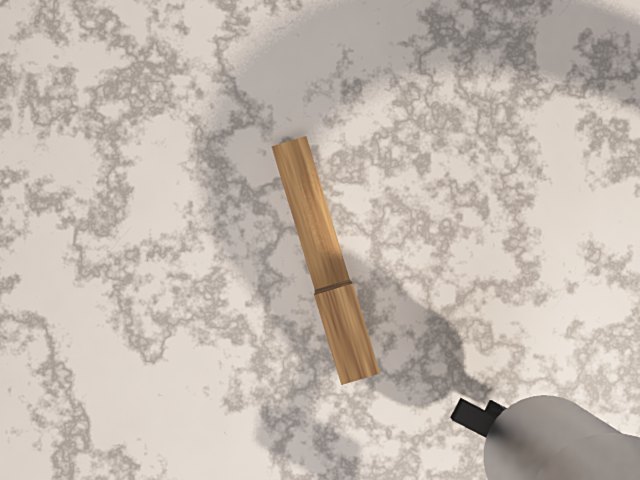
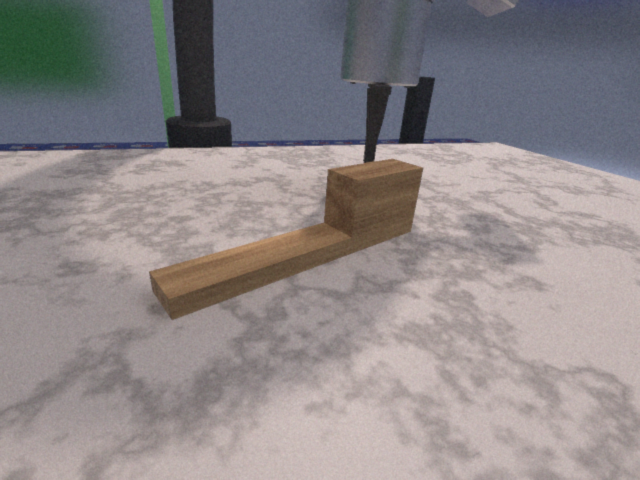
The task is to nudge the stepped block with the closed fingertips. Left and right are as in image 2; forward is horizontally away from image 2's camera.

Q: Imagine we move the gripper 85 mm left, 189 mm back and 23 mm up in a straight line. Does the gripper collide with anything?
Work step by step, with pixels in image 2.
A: Path of the gripper's tip: (368, 162) to (239, 203)
Height above the table: 21 mm to 44 mm
Nothing is in the way.
Answer: No.
